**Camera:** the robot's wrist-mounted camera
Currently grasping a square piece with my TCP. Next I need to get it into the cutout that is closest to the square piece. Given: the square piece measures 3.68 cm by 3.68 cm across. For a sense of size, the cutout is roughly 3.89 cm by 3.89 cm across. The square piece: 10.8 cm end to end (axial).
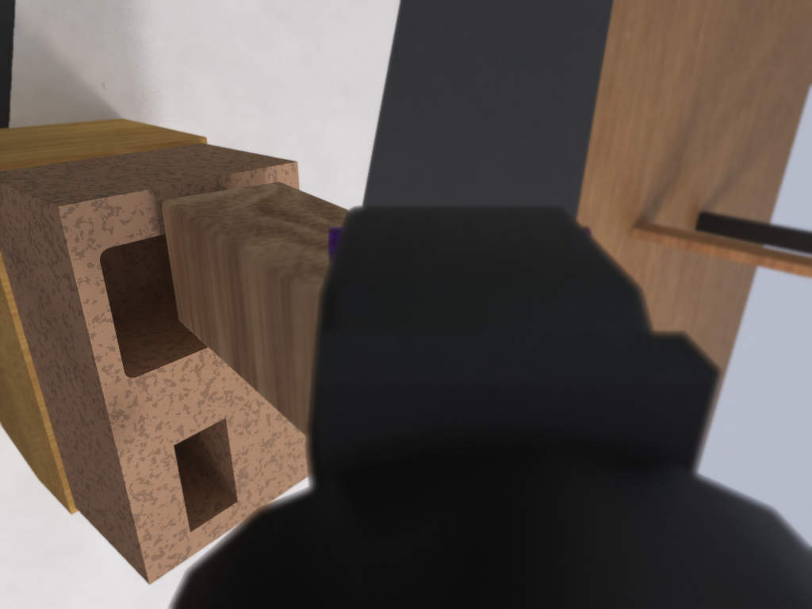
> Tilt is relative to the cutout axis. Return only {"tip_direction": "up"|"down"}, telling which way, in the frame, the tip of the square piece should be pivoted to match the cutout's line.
{"tip_direction": "down"}
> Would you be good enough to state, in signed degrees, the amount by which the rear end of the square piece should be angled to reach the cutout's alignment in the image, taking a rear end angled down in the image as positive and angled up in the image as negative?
-7°
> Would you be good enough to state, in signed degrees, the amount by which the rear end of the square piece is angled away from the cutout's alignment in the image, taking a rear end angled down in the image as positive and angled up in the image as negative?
+7°
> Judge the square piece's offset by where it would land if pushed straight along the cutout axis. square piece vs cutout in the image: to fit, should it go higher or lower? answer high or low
low
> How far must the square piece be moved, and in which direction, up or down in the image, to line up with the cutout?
18.5 mm down
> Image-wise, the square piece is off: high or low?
High
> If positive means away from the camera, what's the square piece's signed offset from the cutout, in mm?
+5.4 mm
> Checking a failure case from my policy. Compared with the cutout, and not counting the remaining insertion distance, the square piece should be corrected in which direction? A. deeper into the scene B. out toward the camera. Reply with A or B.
B
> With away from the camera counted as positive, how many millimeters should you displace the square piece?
-5.4 mm
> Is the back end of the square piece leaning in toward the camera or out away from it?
toward
